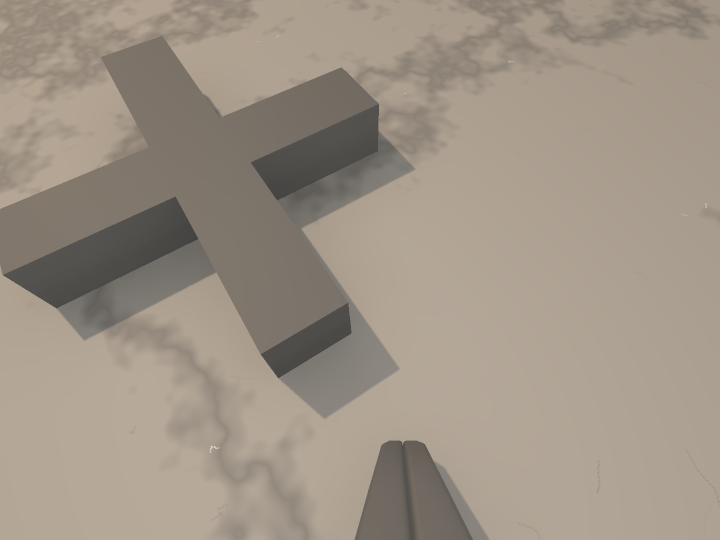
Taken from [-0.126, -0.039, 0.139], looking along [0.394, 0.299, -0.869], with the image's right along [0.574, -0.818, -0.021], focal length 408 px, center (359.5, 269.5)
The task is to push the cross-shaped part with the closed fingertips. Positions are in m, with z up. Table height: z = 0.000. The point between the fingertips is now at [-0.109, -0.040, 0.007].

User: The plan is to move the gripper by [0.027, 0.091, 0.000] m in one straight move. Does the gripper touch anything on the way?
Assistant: Yes

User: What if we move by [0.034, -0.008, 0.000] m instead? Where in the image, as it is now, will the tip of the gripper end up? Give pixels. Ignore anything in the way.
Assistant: [480, 371]
